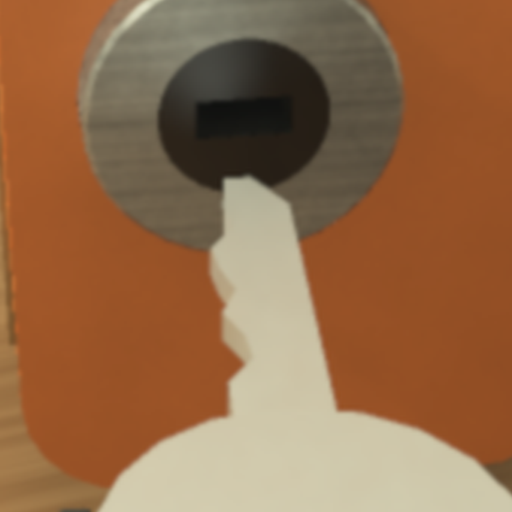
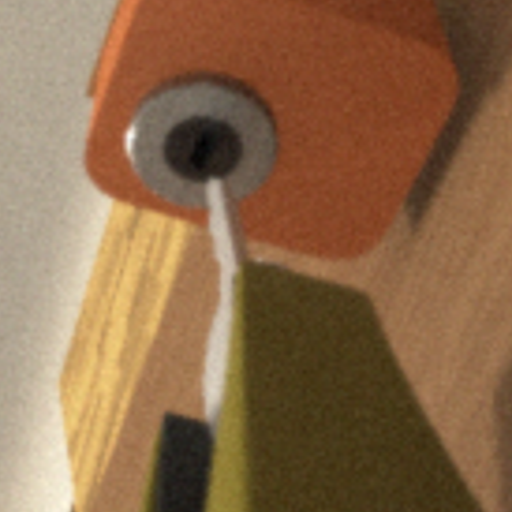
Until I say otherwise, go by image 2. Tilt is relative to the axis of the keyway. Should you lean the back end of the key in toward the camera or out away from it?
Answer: toward
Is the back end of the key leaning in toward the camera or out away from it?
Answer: away
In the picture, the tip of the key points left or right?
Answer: left
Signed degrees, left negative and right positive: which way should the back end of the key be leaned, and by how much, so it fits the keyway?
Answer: -8°
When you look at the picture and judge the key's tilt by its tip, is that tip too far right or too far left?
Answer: The tip is too far left.
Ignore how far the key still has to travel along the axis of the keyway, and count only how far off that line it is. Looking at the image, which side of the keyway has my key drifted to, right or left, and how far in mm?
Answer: Right, 2 mm
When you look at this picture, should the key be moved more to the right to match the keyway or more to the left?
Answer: left
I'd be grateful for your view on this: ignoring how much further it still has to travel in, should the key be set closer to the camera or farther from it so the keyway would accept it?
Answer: closer
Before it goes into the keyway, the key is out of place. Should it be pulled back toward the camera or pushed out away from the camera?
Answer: Pulled back
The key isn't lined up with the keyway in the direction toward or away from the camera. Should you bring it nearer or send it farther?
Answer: Nearer
